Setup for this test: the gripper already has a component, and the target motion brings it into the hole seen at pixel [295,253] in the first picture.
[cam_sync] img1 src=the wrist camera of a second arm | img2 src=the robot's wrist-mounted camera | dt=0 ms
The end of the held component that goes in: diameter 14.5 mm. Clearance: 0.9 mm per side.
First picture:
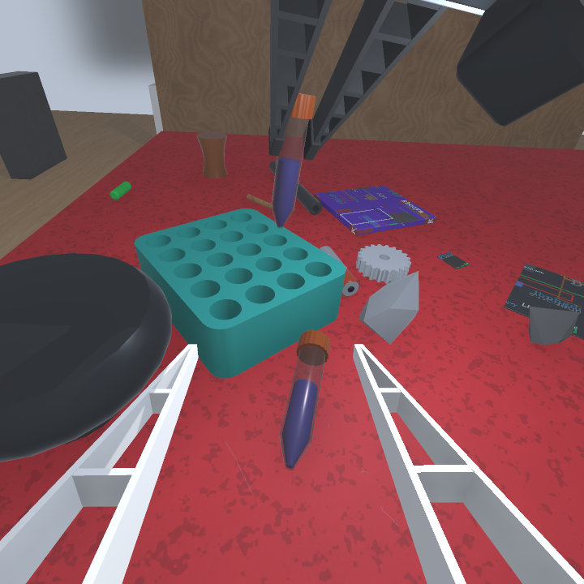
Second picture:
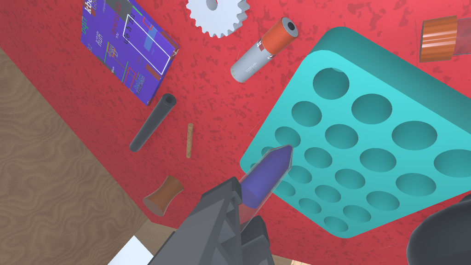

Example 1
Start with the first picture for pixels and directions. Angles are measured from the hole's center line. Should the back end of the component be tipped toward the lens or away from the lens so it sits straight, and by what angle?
Toward the lens, 5.9°

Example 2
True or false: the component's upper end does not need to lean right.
true

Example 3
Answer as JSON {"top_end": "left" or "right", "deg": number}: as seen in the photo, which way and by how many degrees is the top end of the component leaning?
{"top_end": "right", "deg": 5.8}

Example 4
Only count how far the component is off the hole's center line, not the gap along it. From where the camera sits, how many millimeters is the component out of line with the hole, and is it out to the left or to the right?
11 mm, to the left

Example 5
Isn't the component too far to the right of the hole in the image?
No

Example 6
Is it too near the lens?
No

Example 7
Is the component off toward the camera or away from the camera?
away from the camera

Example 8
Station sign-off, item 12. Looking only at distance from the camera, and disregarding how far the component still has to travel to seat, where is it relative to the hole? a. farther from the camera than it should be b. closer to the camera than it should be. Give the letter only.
a
